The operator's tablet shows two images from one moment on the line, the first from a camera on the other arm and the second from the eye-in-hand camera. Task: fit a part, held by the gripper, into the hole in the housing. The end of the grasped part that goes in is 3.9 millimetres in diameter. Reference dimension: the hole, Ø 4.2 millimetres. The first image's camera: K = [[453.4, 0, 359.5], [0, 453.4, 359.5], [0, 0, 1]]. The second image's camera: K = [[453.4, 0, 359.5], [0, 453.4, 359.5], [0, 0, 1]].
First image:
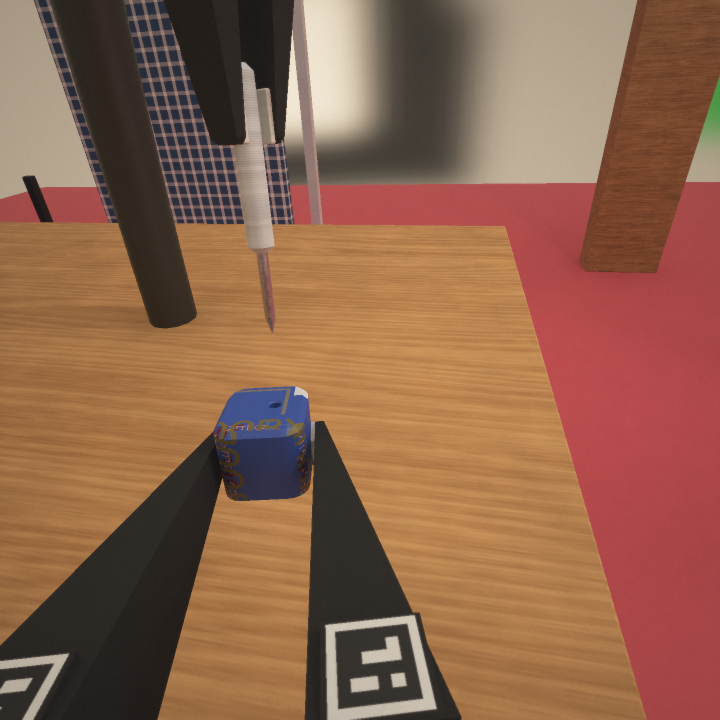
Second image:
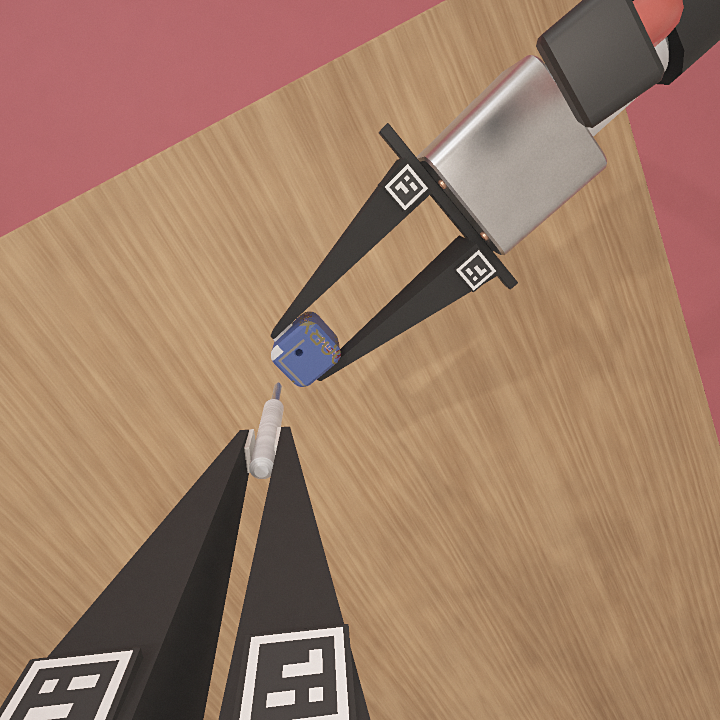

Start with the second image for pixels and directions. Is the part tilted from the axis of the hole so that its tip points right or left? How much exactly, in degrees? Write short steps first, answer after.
Tip at (278, 382)
50 mm back along its center line: (270, 427)
If it were straight, that would be at (270, 427)
The difference has a component of 0.0 px left
At about 2.44 px/mm, that's 0.0 / 2.44 = 0.0 mm
Its rear end leans asin(0.0 / 50) = 0° that way
Answer: 0°
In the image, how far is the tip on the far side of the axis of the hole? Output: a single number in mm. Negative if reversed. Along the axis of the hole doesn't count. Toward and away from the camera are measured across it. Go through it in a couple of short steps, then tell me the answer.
The second image: tip at (278, 382), hole at (299, 353)
The first image: tip at (272, 332), hole at (274, 404)
Let g be the gap along the axis, d the offset away from the second image's camera, and s the offset to the right in the second image
s ≈ -8.3 mm
In the second image it looks 16.3 mm out along the axis: 0.31 g + 0.95 d + 0.05 s = 16.3
In the first image it looks 26.0 mm out along the axis: 0.87 g + 0.43 d - 0.22 s = 26.0
Solving: g = 22.8 mm, d = 10.2 mm
Answer: +10.2
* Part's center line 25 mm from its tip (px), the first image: (263, 264)
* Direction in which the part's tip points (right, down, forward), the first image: [0.04, 0.91, 0.42]
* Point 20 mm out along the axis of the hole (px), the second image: (297, 364)
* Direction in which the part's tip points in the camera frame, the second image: [-0.10, -0.32, 0.94]
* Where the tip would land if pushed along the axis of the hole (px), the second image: (281, 367)
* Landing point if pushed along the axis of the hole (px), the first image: (279, 387)
